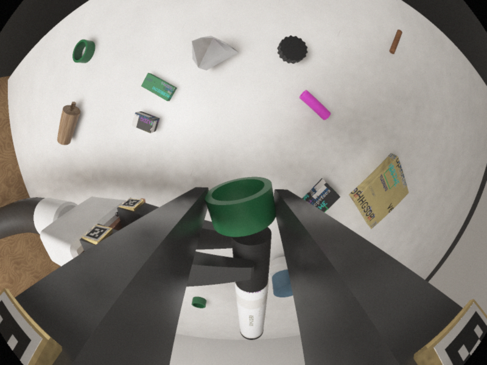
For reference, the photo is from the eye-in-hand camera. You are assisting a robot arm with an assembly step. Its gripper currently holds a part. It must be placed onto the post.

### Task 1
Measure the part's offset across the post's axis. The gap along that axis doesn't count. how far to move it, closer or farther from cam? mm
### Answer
farther, 6.9 mm
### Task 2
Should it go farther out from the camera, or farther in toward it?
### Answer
Farther out from the camera, 6.9 mm.
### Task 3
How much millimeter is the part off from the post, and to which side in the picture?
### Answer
3.8 mm to the left
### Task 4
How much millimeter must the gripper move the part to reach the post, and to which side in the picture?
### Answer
3.8 mm to the right
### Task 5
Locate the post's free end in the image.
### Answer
x=251, y=232
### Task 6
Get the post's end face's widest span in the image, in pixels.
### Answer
41 px
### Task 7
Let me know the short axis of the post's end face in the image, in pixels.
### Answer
23 px
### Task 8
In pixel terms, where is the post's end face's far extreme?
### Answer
x=250, y=222
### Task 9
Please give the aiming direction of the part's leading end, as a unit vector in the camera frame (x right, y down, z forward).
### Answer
[0.20, 0.93, 0.32]
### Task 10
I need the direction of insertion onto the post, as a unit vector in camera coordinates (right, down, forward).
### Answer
[0.03, 0.95, 0.32]
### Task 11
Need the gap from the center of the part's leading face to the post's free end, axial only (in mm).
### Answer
15.3 mm
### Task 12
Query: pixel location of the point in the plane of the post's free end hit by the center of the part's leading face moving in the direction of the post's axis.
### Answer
x=245, y=239
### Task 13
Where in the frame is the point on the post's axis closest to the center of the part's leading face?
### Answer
x=251, y=211
